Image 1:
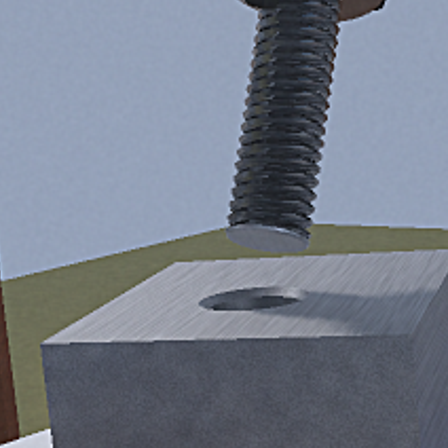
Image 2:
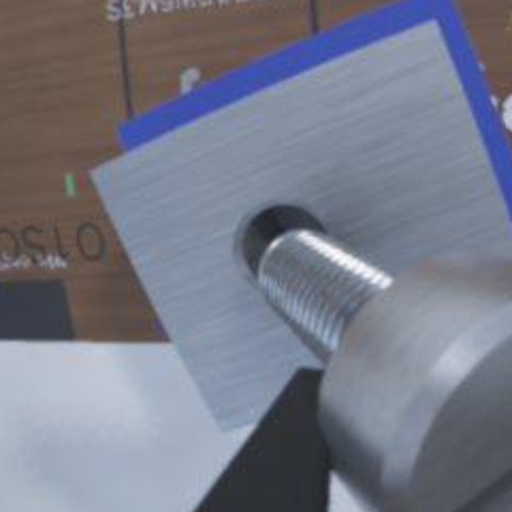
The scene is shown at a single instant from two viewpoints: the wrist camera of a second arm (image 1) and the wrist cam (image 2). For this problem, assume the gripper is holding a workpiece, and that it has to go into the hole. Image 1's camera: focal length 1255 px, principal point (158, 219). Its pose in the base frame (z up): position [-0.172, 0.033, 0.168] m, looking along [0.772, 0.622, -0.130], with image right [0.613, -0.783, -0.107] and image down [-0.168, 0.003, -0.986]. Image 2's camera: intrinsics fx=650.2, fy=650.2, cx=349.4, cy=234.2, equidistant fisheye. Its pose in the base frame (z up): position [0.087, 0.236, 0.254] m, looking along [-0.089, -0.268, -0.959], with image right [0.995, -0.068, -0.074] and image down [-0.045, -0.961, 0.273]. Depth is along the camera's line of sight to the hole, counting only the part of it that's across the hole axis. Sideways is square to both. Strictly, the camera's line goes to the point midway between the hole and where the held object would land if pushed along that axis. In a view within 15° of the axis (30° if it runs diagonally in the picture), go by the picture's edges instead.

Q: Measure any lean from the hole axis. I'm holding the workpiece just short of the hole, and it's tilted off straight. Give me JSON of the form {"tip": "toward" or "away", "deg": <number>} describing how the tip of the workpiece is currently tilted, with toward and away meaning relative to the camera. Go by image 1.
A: {"tip": "toward", "deg": 23.7}
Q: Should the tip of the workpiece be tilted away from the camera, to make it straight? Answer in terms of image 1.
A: Yes
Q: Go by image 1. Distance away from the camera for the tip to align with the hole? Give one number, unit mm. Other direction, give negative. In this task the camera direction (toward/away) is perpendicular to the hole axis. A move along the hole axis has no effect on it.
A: -3.6
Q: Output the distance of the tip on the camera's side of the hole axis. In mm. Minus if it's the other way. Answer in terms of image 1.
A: -3.6
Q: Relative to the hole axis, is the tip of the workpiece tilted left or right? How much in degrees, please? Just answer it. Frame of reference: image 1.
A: Left, 13.4 deg
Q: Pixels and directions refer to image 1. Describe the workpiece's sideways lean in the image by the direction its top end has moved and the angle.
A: Right, 13.4°
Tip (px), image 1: (267, 241)
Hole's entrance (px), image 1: (253, 298)
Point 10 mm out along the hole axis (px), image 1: (249, 255)
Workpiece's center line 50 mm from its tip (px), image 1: (295, 40)
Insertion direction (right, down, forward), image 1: [0.11, 0.99, 0.13]
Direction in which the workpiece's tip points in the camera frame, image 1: [-0.16, 0.95, -0.25]
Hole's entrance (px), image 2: (284, 250)
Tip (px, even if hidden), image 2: (300, 272)
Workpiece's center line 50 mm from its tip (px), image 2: (407, 355)
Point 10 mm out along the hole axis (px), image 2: (277, 264)
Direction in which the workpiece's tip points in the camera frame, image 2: [-0.38, -0.19, 0.90]
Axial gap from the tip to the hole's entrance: 12.0 mm
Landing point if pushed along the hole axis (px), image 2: (307, 255)
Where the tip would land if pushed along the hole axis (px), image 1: (272, 293)
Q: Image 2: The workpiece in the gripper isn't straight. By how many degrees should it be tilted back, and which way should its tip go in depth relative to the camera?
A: 16.2°, tip toward the camera
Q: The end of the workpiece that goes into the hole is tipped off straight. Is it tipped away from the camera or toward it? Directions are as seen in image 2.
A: away
